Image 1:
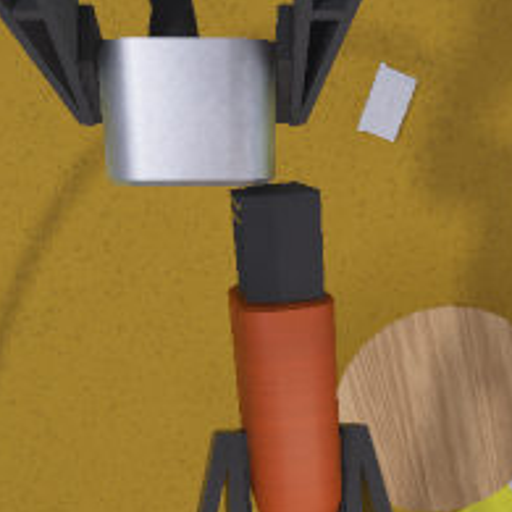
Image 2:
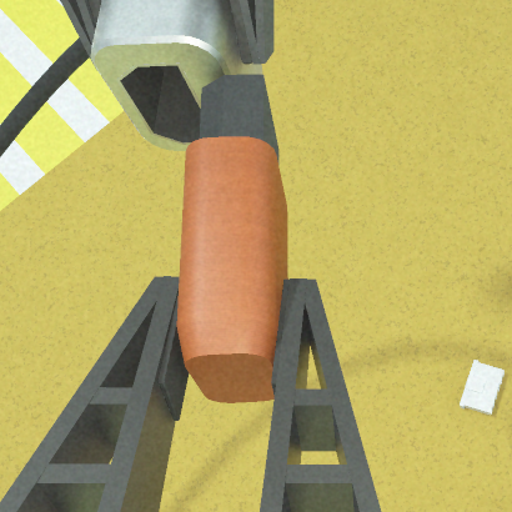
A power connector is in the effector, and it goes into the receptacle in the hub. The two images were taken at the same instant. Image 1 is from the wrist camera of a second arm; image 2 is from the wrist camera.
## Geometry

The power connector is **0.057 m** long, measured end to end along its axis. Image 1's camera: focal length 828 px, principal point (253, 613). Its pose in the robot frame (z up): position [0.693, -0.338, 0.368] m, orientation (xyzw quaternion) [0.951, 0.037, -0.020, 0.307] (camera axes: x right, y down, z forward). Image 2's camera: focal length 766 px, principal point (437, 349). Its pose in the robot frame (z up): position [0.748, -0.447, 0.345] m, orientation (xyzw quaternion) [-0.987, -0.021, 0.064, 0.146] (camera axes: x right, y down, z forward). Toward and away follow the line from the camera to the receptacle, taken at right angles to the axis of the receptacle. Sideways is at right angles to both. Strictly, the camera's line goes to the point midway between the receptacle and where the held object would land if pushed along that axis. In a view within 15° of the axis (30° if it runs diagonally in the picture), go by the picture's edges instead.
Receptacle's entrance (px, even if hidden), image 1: (179, 178)
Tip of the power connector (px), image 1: (270, 188)
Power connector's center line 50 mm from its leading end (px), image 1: (290, 477)
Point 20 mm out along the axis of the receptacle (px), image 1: (184, 308)
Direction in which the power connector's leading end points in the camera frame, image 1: [-0.09, -0.85, -0.51]
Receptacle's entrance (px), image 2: (168, 107)
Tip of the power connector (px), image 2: (241, 113)
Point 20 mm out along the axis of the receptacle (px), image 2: (153, 192)
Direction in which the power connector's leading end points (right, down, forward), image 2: [-0.08, -0.92, 0.38]
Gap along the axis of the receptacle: 1.5 mm
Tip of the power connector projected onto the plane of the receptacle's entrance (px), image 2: (241, 107)
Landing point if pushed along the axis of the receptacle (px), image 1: (271, 177)

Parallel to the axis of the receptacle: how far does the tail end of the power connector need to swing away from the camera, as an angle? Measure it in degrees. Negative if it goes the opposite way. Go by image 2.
2

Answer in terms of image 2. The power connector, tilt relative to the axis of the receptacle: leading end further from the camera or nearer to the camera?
Further

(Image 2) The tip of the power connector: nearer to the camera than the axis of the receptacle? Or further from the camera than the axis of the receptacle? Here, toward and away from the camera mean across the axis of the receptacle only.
Nearer

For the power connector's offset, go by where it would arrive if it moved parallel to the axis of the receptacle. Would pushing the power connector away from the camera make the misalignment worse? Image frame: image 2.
No

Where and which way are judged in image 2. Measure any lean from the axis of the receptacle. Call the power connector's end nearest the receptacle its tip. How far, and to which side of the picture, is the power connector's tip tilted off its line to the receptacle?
5° to the left

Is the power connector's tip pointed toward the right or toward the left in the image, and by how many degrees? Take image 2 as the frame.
Toward the left, 5°

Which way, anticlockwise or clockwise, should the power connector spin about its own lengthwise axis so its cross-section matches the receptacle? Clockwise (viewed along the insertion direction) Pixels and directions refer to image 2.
Anticlockwise

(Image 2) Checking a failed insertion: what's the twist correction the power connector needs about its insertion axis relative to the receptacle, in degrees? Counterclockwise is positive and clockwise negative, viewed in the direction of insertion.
7°
